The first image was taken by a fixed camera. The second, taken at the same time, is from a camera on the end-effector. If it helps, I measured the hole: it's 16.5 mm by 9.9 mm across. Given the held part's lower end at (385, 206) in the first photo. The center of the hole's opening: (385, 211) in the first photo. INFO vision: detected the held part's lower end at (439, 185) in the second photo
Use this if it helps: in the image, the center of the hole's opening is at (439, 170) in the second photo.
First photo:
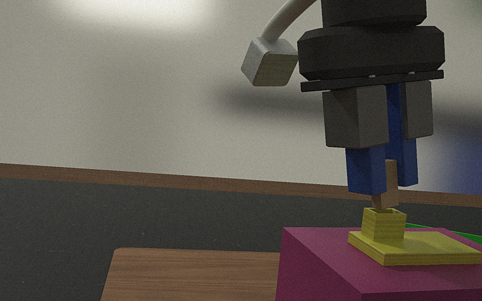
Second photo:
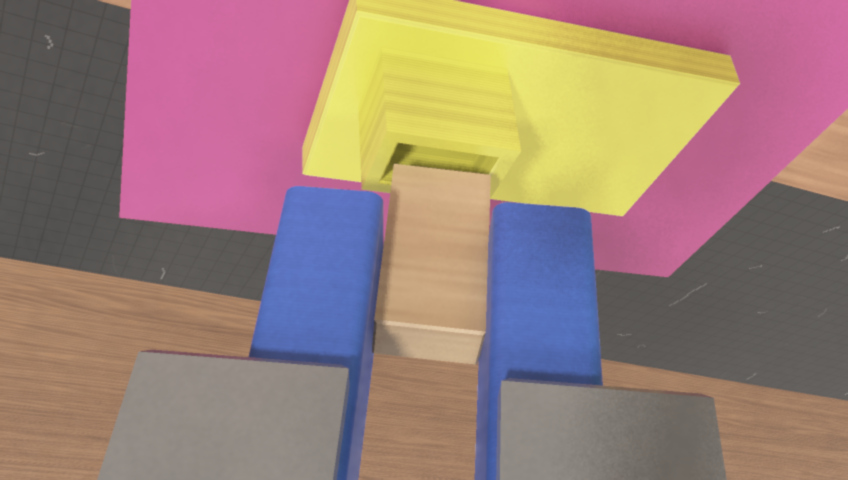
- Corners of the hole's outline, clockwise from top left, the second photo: (398, 144), (499, 158), (477, 194), (381, 182)
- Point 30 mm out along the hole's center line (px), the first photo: (391, 164)
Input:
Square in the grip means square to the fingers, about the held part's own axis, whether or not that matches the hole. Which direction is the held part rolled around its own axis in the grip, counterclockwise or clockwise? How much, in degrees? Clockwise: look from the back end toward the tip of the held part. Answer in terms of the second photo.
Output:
3 deg clockwise
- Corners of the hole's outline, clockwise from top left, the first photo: (369, 208), (391, 209), (400, 213), (378, 213)
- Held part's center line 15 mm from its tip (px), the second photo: (433, 261)
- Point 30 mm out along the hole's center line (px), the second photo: (457, 343)
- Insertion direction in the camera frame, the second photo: [-0.07, -0.84, 0.53]
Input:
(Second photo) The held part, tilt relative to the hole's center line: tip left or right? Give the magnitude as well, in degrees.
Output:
7 deg right
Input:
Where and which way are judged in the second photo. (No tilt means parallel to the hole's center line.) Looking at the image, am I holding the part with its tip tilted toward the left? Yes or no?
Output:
No
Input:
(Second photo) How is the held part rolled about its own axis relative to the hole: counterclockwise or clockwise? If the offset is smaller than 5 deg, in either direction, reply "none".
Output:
Counterclockwise
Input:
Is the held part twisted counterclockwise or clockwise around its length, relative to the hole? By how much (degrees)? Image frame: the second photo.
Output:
12 deg counterclockwise
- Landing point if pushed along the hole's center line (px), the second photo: (438, 171)
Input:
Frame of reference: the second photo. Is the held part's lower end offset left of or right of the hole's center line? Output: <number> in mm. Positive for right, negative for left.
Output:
0
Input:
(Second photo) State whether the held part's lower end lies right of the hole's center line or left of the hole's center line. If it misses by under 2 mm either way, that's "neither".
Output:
neither
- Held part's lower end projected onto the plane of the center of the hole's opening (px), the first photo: (385, 211)
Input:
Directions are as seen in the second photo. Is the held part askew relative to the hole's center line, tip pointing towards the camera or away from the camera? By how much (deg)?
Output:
7 deg away
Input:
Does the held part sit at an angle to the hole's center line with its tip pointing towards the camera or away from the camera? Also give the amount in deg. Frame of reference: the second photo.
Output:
7 deg away
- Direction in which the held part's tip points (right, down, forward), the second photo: [0.07, -0.77, 0.63]
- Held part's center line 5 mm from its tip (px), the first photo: (385, 199)
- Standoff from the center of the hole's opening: 3 mm
